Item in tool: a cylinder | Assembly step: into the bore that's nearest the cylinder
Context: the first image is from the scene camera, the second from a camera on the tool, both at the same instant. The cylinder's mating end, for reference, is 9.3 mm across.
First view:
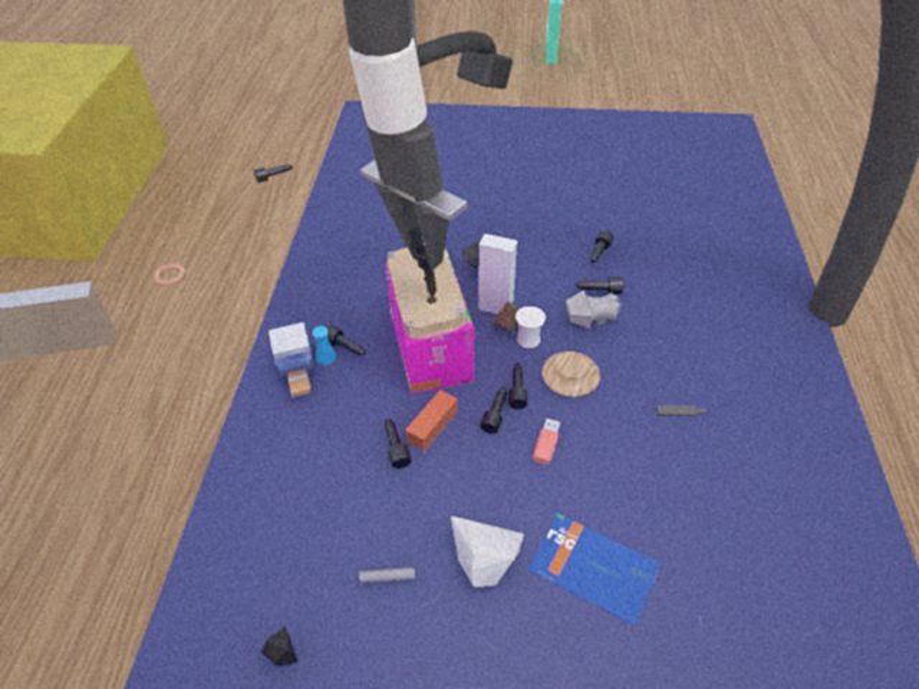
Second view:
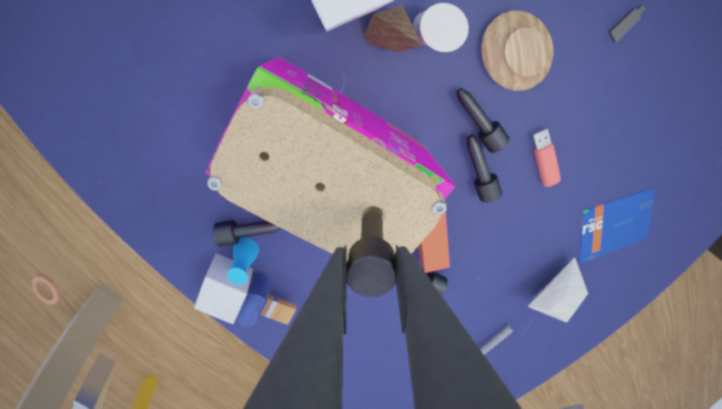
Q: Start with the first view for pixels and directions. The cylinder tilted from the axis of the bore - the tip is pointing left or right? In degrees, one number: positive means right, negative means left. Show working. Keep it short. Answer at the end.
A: Tip at (432, 294)
30 mm back along its center line: (428, 267)
If it were straight, that would be at (427, 269)
The difference has a component of 1.5 px right
At about 1.19 px/mm, that's 1.5 / 1.19 = 1.3 mm
Its tail end leans asin(1.3 / 30) = 2° that way, so its tip points left
So: -2
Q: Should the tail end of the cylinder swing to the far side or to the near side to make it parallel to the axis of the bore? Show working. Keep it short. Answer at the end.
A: Tip at (432, 294)
30 mm back along its center line: (428, 267)
If it were straight, that would be at (427, 269)
The difference has a component of 2.2 px to the far side
At about 0.81 px/mm, that's 2.2 / 0.81 = 2.7 mm
Its tail end leans asin(2.7 / 30) = 5° that way, so its tip points to the near side
So: Near side
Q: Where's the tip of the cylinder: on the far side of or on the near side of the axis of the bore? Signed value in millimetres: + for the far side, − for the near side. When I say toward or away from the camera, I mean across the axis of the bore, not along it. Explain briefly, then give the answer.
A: The first view: tip at (432, 294), bore at (431, 299)
The second view: tip at (372, 215), bore at (372, 216)
Let g be the gap along the axis, d the offset away from the first view's camera, and s the offset to the right in the first view
s ≈ 1.9 mm
In the first view it looks 3.7 mm out along the axis: 0.71 g + 0.7 d = 3.7
In the second view it looks -0.5 mm out along the axis: 0.53 g - 0.56 d - 0.64 s = -0.5
Solving: g = 3.3 mm, d = 1.9 mm
So: 1.9
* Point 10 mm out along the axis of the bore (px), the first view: (429, 291)
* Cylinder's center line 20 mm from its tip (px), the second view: (371, 237)
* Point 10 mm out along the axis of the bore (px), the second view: (373, 228)
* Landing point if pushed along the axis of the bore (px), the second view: (372, 211)
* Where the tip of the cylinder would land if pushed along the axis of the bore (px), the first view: (433, 297)
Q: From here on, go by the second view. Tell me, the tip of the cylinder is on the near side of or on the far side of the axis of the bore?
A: Near side
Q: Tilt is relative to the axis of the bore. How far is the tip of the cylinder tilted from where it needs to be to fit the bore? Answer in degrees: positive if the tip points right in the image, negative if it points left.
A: +2°
